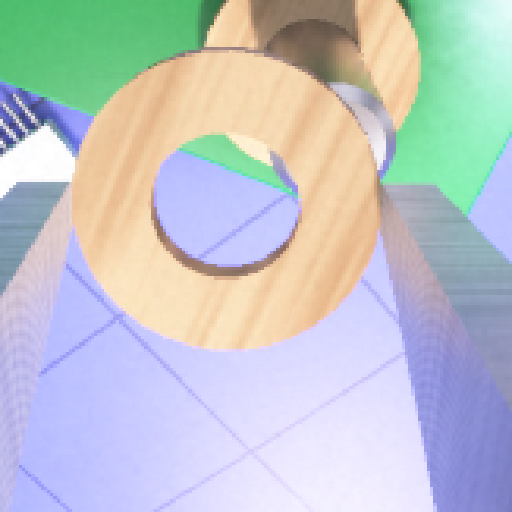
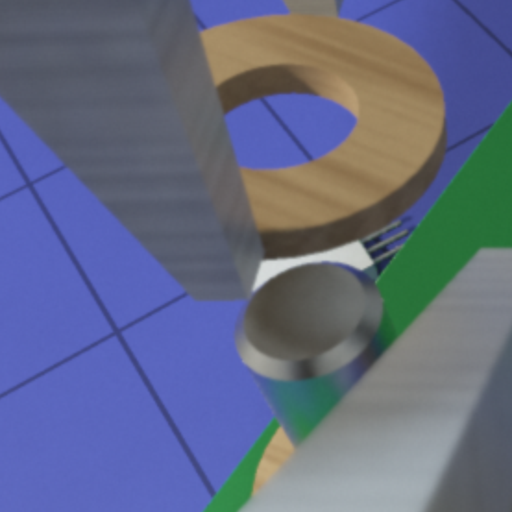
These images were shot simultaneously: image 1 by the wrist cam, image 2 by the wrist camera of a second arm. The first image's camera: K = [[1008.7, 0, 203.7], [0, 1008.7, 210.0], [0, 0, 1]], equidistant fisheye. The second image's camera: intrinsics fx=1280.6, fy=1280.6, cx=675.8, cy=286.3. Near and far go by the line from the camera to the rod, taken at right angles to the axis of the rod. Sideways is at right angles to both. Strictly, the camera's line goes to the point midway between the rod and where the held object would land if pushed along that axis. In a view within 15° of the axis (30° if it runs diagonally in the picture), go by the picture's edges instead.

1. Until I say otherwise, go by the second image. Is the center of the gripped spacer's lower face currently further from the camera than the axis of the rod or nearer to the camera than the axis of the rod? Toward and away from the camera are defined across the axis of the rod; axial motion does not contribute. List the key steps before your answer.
The second image: leading end at (284,144), rod at (304,310)
The first image: leading end at (227,196), rod at (333,148)
Let g be the gap along the axis, d the offset away from the second image's camera, and s the offset to the right in the second image
s ≈ 5.3 mm
In the second image it looks 16.8 mm out along the axis: 0.66 g + 0.75 d - 0.02 s = 16.8
In the first image it looks -13.0 mm across the axis (right is positive): -0.97 d - 0.24 s = -13.0
Solving: g = 11.9 mm, d = 12.1 mm
Final answer: Further
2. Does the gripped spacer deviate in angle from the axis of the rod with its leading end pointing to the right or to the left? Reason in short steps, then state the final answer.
Leading end at (284,144)
10 mm back along its center line: (267,69)
If it were straight, that would be at (253,74)
The difference has a component of 14.5 px to the right
At about 10.27 px/mm, that's 14.5 / 10.27 = 1.4 mm
Its tail end leans asin(1.4 / 10) = 8° that way, so its leading end points to the left
Final answer: Left
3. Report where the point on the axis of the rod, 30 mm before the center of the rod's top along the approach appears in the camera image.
(204,107)
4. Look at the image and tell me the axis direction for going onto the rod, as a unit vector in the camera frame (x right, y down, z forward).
[0.07, 0.61, 0.79]
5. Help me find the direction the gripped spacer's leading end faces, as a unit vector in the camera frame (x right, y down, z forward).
[-0.06, 0.66, 0.75]
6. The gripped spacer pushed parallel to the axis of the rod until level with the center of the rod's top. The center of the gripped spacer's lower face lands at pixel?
(316,218)
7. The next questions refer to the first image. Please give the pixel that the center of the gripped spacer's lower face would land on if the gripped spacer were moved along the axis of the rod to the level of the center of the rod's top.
(227,159)
